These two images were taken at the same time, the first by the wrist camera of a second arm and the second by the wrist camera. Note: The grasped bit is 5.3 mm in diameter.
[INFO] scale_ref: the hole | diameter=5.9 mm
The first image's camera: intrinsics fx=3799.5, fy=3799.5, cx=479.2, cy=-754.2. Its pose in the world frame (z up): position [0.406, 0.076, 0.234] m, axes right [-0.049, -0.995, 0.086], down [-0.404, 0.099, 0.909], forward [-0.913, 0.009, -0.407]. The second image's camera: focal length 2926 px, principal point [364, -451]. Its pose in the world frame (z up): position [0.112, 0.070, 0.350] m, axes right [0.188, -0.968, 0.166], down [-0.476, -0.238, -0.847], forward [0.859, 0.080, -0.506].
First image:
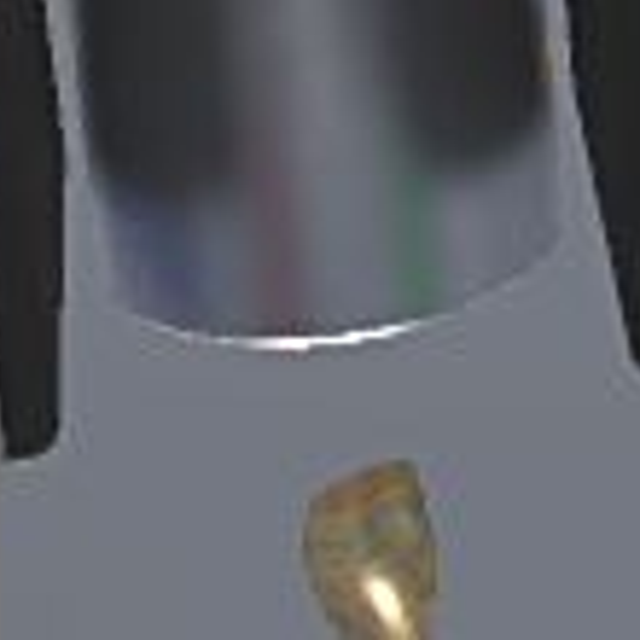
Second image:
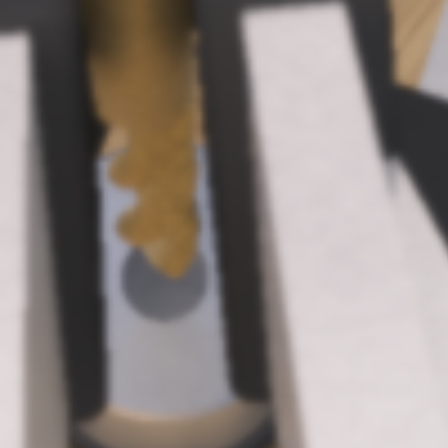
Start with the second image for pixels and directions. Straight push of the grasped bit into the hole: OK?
Yes. It's lined up and straight, so push it straight in.
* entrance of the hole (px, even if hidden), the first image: [334, 242]
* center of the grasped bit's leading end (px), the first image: [360, 487]
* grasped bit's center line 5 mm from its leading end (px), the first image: [374, 603]
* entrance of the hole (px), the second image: [164, 277]
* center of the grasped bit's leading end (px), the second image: [159, 241]
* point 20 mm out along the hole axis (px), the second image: [156, 203]
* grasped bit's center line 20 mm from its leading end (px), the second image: [151, 158]
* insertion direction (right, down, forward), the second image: [-0.03, 0.45, 0.89]
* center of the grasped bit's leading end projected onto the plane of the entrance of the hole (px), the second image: [164, 277]
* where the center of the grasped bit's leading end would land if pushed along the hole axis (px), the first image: [333, 242]
